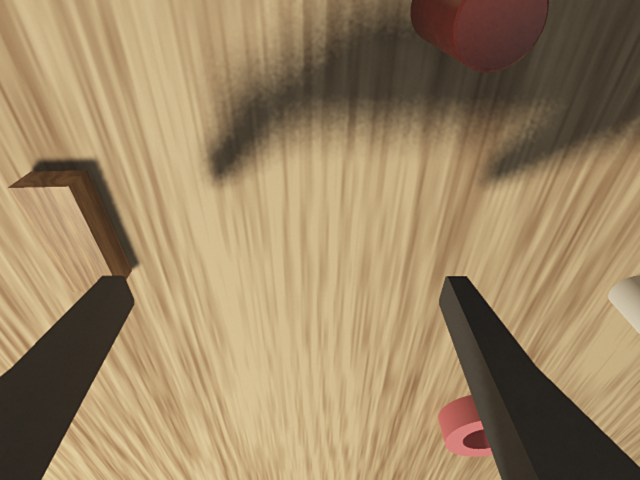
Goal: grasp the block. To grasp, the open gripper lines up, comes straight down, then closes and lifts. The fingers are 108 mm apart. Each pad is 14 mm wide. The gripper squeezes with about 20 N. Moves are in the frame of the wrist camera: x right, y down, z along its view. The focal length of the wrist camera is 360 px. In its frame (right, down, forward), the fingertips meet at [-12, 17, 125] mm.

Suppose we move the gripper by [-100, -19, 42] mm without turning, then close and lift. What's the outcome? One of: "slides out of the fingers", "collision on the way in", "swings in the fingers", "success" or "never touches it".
success

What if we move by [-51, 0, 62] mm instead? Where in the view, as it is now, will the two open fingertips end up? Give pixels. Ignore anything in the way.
[93, 272] and [303, 272]

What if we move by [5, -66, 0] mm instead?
[142, 97] and [455, 99]
